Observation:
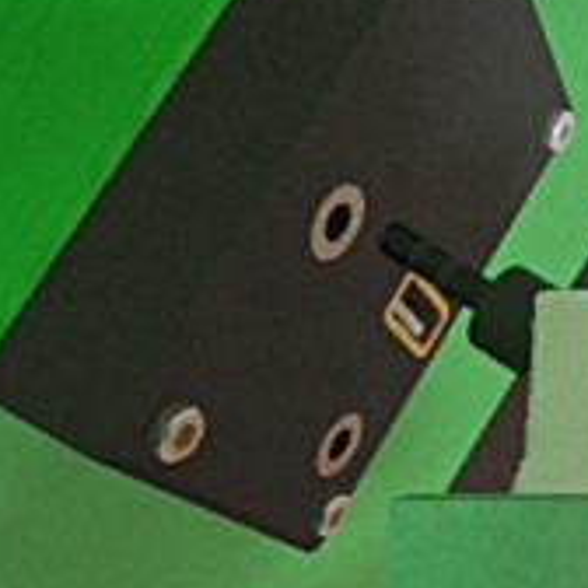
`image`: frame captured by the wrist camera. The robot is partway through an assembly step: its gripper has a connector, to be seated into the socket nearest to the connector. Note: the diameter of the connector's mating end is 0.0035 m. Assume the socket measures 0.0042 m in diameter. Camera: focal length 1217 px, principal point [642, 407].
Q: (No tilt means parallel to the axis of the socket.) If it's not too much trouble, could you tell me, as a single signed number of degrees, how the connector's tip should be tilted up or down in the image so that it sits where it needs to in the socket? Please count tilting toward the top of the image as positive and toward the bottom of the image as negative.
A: -6°

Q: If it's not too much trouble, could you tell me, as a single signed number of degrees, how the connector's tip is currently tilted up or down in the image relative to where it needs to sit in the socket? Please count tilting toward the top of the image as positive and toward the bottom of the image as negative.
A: +6°

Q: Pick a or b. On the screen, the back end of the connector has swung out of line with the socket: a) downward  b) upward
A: a

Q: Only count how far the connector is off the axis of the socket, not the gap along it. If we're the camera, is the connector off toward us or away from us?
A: toward us

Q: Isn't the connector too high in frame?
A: Yes
